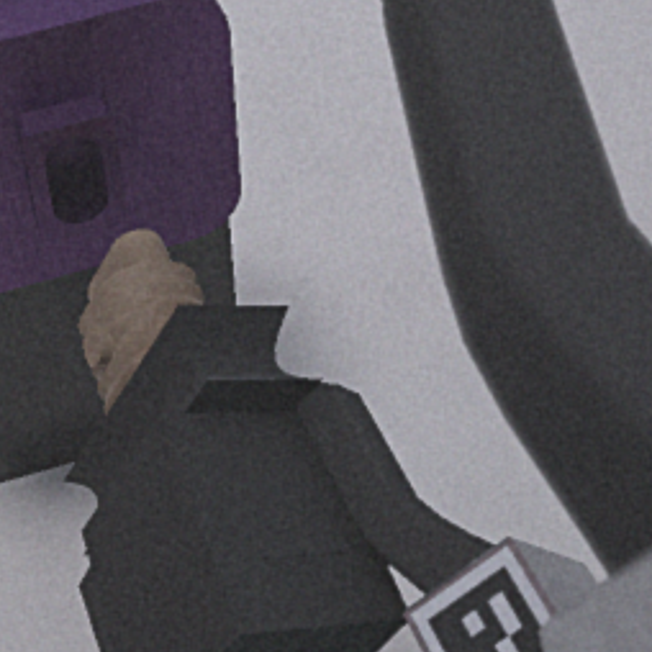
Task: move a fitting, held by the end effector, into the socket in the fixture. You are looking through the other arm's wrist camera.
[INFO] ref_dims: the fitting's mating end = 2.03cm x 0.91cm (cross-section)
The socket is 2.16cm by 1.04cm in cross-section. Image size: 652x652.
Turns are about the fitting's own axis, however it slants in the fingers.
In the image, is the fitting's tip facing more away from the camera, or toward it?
away
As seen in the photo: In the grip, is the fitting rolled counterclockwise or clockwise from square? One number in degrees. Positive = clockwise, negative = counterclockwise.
-25.3
